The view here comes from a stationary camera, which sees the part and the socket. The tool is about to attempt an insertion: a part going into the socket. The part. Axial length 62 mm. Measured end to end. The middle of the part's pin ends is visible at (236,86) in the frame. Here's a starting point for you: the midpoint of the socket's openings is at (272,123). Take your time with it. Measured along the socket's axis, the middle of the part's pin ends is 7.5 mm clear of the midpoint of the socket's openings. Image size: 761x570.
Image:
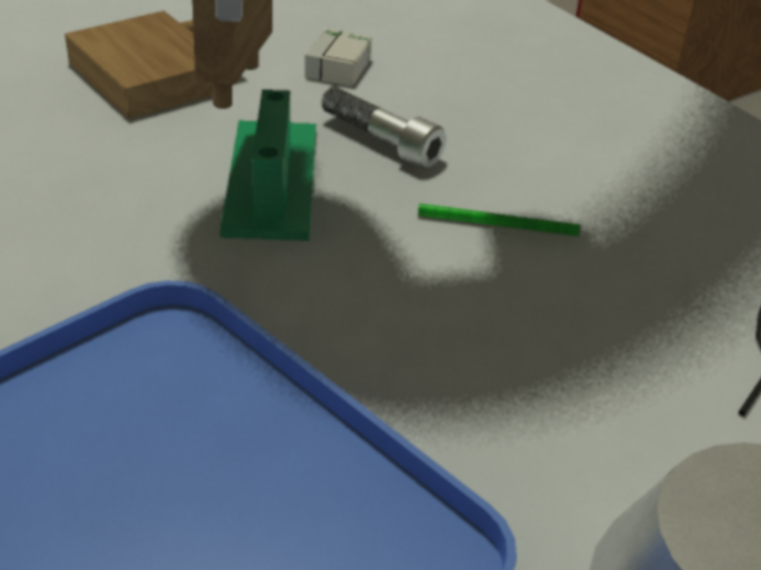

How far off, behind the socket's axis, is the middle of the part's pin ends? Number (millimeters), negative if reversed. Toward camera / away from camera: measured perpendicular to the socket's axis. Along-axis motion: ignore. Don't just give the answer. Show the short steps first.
Bottom at (236,86), socket at (272,123)
Gap along the axis ≈ 7.5 mm
Pushed straight in, it lands at (237,103)
Its miss has a component of 19.4 px away from the viewer
Scale that way ≈ 1.31 px/mm
Offset = 19.4 / 1.31 = 14.8 mm
Answer: 14.8
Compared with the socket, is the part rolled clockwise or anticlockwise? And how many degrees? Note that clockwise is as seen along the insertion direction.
clockwise, 9°
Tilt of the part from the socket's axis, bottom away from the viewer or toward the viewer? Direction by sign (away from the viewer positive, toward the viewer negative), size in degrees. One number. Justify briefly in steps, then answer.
If it were straight, the part would be seen about 62° from end-on
It's seen about 69° from end-on
Its back end leans 69 - 62 = 7° away from the viewer, so its bottom points toward the viewer
Answer: -7
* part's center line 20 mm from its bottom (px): (235,33)
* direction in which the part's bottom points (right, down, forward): [-0.06, 0.83, 0.56]
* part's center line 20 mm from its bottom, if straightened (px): (235,36)
